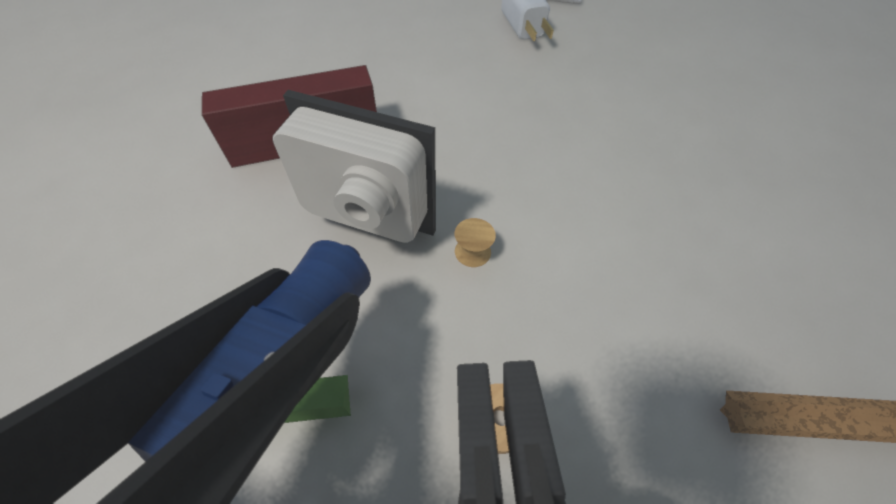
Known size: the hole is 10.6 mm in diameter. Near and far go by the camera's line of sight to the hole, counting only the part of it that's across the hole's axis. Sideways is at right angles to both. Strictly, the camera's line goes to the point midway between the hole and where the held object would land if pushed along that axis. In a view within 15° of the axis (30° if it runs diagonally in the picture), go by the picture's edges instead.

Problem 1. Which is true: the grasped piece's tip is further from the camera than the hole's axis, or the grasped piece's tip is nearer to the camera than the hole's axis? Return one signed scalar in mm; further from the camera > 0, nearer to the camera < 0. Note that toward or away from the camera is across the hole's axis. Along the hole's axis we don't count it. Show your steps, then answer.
Tip at (349, 254), hole at (356, 211)
Gap along the axis ≈ 19.1 mm
Pushed straight in, it lands at (372, 215)
Its miss has a component of 4.8 px nearer to the camera
Scale that way ≈ 1.3 px/mm
Offset = 4.8 / 1.3 = 3.7 mm
Final answer: -3.7

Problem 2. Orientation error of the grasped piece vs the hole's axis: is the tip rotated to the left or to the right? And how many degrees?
Right, 6 deg

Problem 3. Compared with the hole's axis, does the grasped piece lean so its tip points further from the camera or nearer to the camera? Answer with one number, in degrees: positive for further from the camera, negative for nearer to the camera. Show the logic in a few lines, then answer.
If it were straight, the grasped piece would be seen about 65° from end-on
It's seen about 51° from end-on
Its back end leans 65 - 51 = 14° nearer to the camera, so its tip points further from the camera
Final answer: 14

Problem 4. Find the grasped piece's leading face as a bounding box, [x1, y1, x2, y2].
[338, 244, 360, 263]

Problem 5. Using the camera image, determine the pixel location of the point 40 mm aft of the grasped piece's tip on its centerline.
(285, 337)

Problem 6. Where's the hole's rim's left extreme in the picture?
(344, 204)

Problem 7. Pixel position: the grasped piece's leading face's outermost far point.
(345, 260)

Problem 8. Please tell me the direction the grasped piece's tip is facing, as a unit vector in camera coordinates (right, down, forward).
[0.33, -0.61, 0.72]

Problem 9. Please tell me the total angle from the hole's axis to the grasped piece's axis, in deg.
15 deg
